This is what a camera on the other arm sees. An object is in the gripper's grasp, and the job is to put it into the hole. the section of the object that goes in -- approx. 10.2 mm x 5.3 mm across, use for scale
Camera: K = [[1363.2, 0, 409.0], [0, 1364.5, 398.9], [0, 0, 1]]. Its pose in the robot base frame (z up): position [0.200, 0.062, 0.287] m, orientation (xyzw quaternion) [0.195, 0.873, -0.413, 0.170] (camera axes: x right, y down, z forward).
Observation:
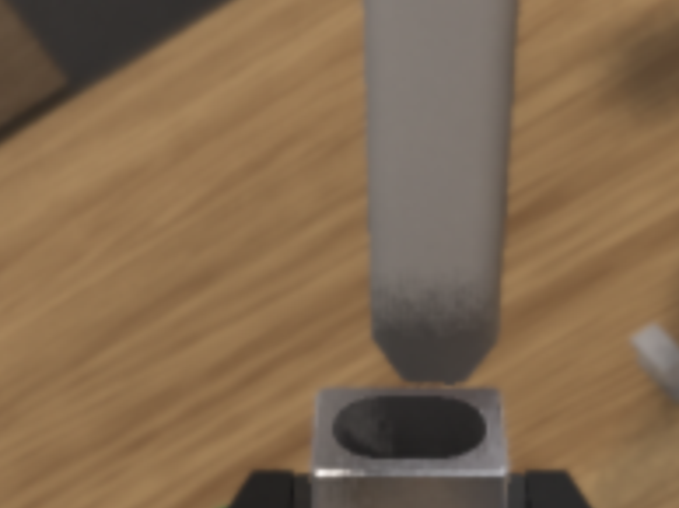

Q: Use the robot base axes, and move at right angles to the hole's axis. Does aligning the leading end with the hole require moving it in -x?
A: no
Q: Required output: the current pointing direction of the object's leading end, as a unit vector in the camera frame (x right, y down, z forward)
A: [0.00, 0.73, 0.68]
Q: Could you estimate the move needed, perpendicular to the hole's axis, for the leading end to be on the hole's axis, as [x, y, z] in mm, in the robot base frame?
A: [2.0, 1.0, 1.0]
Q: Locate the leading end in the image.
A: (434, 371)
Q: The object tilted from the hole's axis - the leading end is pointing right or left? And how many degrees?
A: 0°
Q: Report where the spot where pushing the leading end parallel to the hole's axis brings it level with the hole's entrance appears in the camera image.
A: (433, 415)
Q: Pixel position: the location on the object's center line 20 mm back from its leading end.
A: (438, 161)
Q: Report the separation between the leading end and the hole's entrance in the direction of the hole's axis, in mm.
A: 5
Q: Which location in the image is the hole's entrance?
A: (409, 426)
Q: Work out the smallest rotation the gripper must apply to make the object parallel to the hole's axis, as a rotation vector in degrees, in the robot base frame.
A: [3, -1, 1]
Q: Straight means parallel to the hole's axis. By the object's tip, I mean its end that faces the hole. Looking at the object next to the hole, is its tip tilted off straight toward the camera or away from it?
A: Its tip is tilted off away from the camera.
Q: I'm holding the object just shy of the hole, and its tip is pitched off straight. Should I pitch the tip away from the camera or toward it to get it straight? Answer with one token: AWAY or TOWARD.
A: TOWARD
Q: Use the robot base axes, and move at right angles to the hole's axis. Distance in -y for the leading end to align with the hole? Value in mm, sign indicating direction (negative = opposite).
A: -1
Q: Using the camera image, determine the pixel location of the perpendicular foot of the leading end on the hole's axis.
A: (409, 382)
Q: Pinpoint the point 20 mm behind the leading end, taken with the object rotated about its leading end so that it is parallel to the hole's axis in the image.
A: (437, 153)
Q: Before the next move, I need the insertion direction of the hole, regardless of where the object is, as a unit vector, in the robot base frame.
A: [0.46, -0.05, -0.89]
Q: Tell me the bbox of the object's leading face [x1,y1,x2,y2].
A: [396, 357, 471, 384]
